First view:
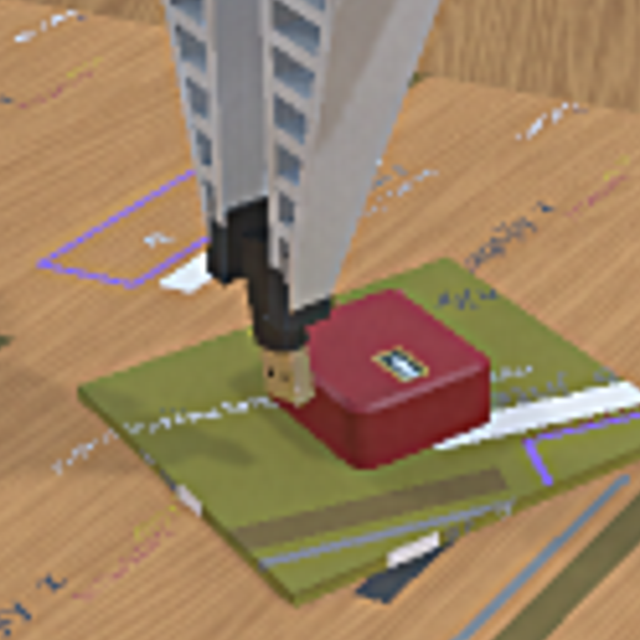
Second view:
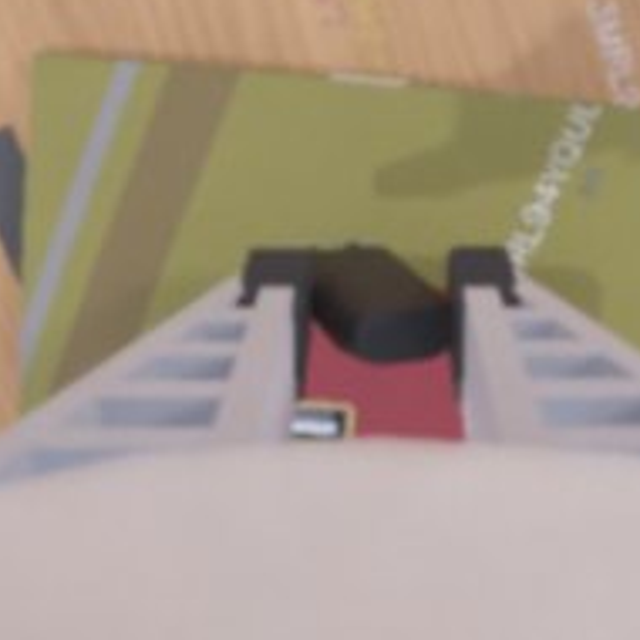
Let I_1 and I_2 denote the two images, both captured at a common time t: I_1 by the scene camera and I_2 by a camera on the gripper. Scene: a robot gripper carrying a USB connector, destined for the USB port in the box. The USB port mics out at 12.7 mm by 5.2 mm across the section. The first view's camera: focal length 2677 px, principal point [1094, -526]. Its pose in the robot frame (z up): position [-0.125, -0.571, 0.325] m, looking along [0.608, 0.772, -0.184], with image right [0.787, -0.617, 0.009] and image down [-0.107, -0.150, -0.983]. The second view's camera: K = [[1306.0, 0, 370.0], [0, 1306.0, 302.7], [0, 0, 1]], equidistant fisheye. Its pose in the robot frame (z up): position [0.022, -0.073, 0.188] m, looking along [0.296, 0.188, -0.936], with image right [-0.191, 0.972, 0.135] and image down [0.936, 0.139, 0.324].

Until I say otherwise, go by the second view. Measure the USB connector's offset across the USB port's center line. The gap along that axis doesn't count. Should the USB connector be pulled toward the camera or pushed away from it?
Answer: pushed
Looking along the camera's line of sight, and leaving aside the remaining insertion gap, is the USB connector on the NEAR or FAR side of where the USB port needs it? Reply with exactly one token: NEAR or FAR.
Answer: NEAR
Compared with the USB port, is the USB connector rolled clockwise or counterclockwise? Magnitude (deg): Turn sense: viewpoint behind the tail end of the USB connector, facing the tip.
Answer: 7 degrees counterclockwise
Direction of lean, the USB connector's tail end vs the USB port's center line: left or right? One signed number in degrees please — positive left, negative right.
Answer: -9
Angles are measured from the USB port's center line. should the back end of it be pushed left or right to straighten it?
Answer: left
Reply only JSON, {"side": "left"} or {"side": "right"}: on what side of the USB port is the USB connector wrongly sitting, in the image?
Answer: {"side": "right"}
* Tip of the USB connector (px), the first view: [291, 395]
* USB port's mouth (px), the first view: [401, 365]
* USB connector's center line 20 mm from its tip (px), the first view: [276, 307]
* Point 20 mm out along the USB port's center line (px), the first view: [398, 281]
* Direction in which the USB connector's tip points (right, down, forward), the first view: [0.12, 0.99, 0.11]
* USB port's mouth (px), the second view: [302, 423]
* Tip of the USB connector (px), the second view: [322, 252]
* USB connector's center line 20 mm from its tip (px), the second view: [362, 293]
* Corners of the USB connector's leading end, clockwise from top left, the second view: [277, 240], [364, 232], [365, 264], [278, 272]
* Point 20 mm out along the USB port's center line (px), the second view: [316, 487]
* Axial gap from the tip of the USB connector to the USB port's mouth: 2.6 mm
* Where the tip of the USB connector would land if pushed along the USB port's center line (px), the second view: [320, 247]
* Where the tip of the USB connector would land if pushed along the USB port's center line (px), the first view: [291, 406]
